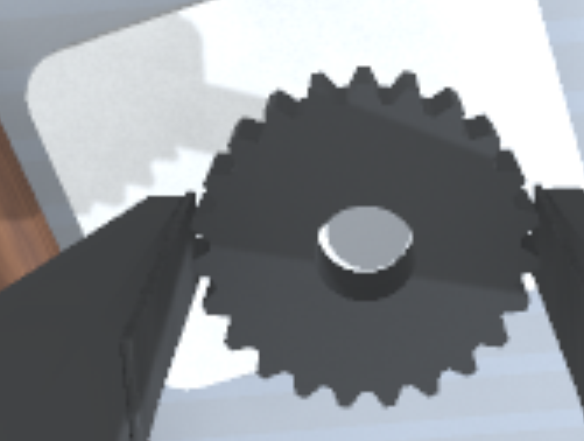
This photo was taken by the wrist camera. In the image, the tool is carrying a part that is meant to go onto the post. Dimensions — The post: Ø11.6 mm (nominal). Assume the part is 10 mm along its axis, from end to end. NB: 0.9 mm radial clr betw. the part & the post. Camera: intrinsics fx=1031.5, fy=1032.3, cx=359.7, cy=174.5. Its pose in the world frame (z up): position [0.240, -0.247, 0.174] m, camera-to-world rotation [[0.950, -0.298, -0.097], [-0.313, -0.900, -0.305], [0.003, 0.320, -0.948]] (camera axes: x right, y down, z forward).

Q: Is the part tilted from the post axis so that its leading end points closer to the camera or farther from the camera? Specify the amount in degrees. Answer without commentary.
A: 0°

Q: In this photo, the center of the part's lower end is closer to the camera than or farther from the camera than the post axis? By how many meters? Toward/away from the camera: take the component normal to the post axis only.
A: closer, 0.001 m

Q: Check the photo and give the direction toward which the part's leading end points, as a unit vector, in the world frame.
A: [0.00, 0.00, -1.00]

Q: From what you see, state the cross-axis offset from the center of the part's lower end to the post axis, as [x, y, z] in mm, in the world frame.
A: [0.3, -0.7, 0.0]

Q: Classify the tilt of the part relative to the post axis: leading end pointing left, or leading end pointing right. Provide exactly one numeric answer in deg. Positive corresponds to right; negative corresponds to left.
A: 0
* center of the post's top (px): (368, 230)
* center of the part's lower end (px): (364, 227)
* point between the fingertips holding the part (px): (364, 230)
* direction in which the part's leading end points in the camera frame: [0.00, -0.32, 0.95]
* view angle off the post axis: 22°
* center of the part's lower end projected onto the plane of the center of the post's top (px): (364, 226)
